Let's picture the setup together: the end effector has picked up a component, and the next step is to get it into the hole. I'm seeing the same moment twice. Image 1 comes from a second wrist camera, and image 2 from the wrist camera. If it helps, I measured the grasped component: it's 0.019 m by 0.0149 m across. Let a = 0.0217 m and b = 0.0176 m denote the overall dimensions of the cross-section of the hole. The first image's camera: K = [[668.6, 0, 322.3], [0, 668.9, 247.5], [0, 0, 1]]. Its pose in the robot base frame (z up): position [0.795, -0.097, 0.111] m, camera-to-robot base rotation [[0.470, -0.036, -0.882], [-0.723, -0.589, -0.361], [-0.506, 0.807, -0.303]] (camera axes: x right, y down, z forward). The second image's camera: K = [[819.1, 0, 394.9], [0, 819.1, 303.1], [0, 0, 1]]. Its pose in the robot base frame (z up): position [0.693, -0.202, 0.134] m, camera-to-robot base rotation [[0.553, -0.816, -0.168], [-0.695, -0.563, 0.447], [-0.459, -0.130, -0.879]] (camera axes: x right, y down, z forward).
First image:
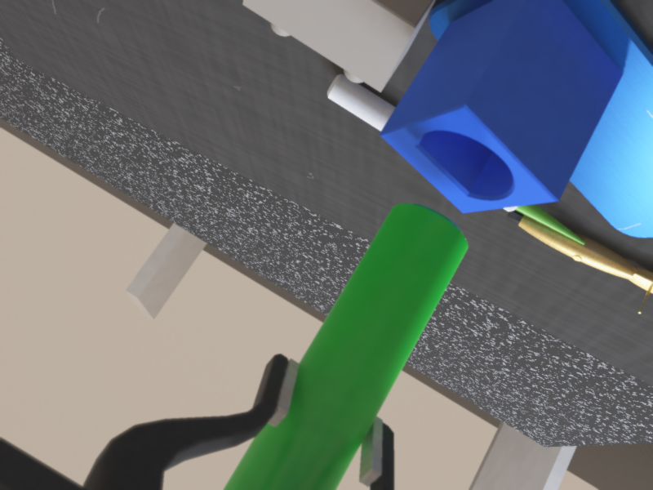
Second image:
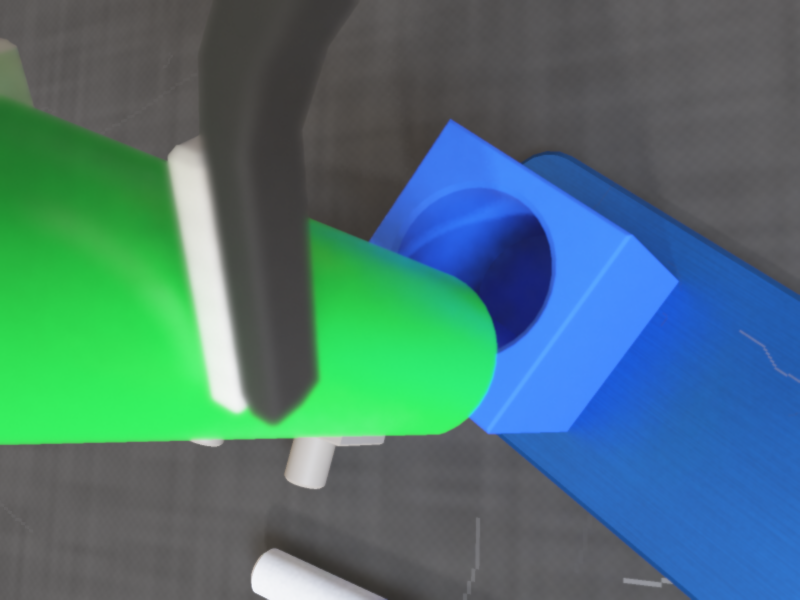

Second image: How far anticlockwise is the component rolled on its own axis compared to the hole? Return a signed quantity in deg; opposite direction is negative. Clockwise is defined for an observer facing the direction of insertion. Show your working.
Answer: Across its tip, its midline runs from [389, 397] to [453, 307]
Matched to the hole, that would run from [389, 398] to [453, 306]
So it's rolled about 1° clockwise
Final answer: -1
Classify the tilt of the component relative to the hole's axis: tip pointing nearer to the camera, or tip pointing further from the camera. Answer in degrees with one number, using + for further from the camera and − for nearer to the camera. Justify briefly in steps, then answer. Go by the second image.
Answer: If it were straight, the component would be seen about 26° from end-on
It's seen about 26° from end-on
Its back end leans 26 - 26 = 0°
Final answer: 0
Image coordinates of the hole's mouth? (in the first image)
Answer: [463, 167]
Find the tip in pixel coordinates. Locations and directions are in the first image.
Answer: [430, 226]
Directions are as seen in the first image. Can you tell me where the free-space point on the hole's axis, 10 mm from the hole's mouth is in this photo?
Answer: [442, 204]
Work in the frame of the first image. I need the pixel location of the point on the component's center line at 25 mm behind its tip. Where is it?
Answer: [376, 320]
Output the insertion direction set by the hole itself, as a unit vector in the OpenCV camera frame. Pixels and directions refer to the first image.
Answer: [0.51, -0.81, 0.30]
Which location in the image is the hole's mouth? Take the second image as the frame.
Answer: [467, 269]
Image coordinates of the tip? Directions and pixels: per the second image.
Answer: [421, 353]
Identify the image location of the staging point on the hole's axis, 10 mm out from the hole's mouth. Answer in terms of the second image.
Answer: [434, 255]
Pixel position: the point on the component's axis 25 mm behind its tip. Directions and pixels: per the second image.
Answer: [297, 330]
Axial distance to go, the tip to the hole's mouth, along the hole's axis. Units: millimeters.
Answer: 10.6 mm
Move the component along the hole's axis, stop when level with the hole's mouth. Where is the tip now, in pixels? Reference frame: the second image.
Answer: [457, 359]
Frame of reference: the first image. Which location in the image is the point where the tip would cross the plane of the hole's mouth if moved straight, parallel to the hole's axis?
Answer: [451, 189]
